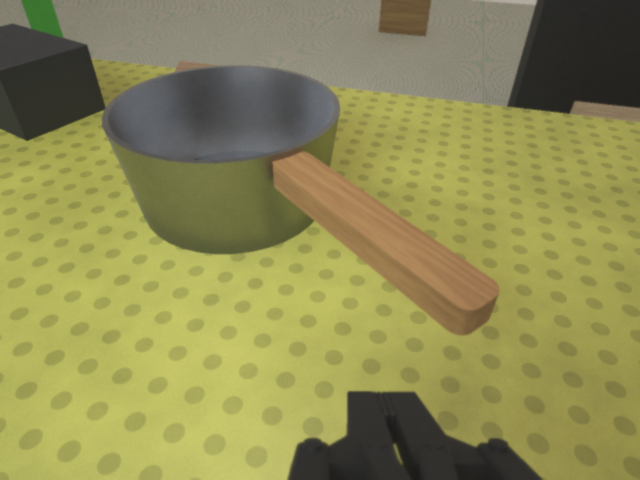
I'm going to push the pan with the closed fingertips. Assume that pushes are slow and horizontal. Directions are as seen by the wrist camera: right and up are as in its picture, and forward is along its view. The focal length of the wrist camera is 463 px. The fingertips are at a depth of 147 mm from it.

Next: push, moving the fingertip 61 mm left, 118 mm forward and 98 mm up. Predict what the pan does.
It slides along with almost no turn.

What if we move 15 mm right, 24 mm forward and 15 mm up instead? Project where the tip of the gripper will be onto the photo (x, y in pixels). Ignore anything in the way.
(413, 343)

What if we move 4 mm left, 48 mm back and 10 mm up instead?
(393, 437)
